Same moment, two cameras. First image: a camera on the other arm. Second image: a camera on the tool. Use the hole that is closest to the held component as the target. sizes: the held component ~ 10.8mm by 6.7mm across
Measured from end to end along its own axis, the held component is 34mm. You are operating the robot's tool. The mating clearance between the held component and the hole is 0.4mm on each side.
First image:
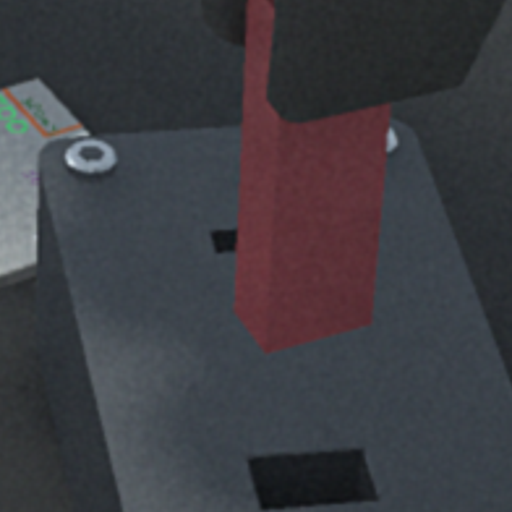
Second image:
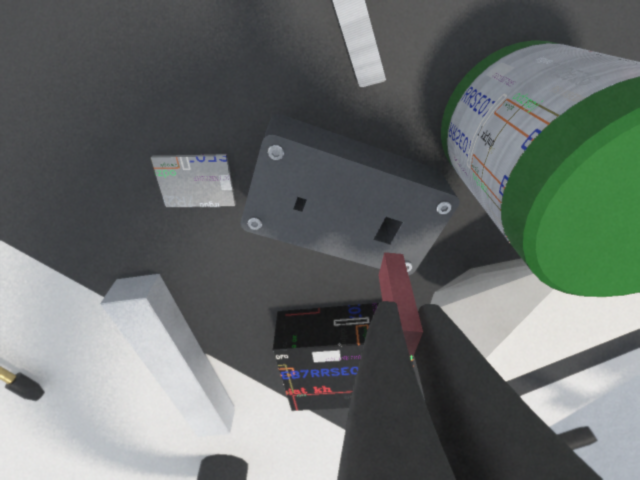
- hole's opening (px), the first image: [312, 477]
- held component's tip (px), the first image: [302, 318]
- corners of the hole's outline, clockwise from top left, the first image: [246, 456], [362, 447], [379, 499], [261, 509]
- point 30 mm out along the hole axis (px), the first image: [342, 224]
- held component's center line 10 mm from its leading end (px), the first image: [308, 227]
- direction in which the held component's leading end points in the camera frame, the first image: [-0.02, 0.65, 0.76]
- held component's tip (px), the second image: [390, 264]
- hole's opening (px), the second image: [388, 231]
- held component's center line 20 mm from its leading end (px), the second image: [398, 305]
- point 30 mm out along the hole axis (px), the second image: [402, 281]
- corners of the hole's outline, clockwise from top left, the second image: [385, 216], [403, 222], [390, 244], [373, 239]
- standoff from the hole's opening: 19 mm
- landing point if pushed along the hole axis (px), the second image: [382, 235]
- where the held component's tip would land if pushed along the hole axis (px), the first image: [285, 471]
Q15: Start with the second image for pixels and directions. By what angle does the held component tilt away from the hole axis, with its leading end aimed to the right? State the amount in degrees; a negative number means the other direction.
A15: +2.2
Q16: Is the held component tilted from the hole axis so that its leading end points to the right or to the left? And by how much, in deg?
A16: 2.2 degrees right
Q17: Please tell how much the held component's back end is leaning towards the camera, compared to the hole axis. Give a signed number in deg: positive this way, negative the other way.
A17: -0.4
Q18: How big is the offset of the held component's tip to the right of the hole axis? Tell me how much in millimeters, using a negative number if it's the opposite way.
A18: -2
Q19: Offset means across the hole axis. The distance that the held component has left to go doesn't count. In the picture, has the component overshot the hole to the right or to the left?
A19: It has overshot to the left.
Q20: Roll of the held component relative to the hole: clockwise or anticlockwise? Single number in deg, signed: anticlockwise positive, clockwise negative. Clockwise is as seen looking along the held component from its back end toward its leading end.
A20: +14.5
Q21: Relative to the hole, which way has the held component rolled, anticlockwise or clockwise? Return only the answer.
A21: anticlockwise
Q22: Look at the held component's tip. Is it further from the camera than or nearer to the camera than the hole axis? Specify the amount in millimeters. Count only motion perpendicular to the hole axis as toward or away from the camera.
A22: 1 mm further
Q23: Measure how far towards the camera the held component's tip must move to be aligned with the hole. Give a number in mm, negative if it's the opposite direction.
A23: +1
